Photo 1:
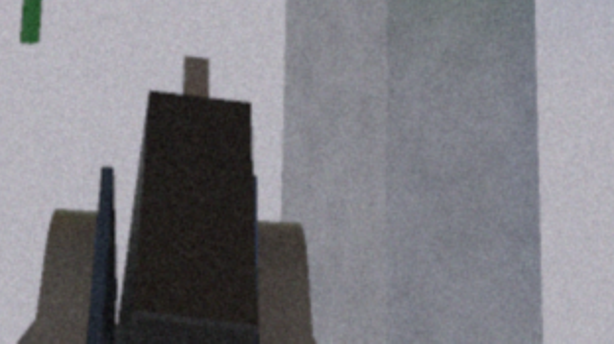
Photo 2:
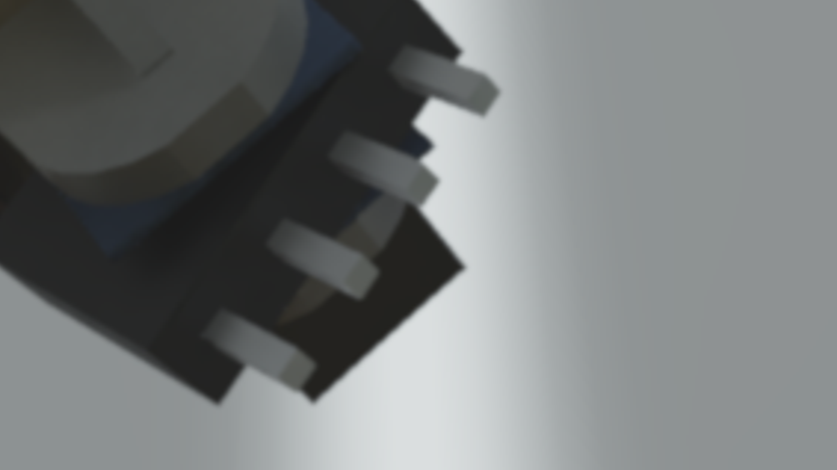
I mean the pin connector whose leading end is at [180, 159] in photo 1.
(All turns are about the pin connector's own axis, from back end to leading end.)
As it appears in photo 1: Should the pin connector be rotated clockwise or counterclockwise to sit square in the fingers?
Counterclockwise
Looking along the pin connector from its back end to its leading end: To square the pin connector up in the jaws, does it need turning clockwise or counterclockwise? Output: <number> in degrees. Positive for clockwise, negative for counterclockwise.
-5
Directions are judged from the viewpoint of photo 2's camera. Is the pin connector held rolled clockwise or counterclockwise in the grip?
Counterclockwise
